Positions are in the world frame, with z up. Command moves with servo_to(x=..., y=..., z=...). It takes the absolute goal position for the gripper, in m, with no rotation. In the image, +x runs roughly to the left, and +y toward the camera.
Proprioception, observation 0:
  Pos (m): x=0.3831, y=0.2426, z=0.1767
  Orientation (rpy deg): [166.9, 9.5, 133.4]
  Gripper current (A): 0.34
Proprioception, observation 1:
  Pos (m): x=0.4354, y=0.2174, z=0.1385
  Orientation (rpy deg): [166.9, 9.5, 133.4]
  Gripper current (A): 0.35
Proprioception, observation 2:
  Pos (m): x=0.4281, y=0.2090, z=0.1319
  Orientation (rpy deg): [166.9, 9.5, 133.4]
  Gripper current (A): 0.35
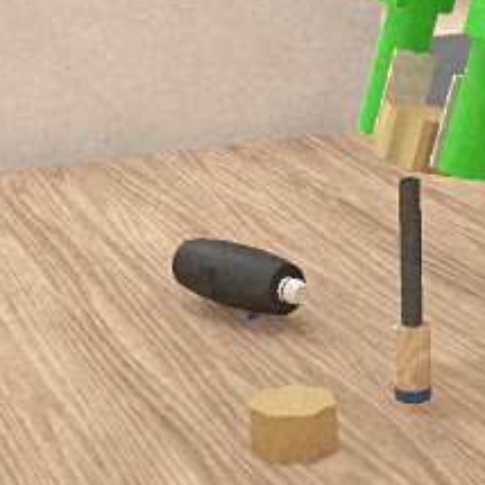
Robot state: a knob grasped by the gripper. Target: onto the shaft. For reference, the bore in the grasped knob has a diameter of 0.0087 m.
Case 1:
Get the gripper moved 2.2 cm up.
servo_to(x=0.4281, y=0.2090, z=0.1539)
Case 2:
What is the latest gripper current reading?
0.35 A
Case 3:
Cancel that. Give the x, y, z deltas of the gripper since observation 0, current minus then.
x=0.0450, y=-0.0336, z=-0.0448
